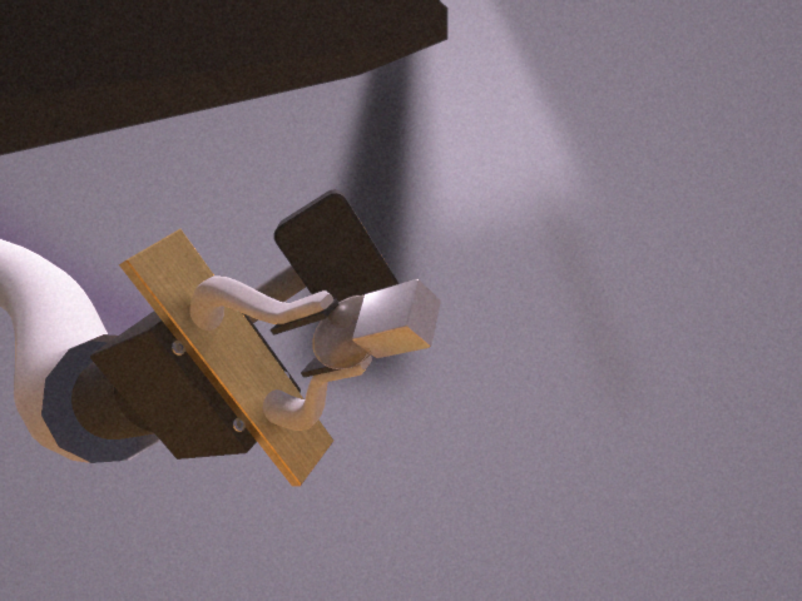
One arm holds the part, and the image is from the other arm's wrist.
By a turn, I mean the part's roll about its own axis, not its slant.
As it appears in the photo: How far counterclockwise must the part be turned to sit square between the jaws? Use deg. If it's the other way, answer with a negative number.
-24
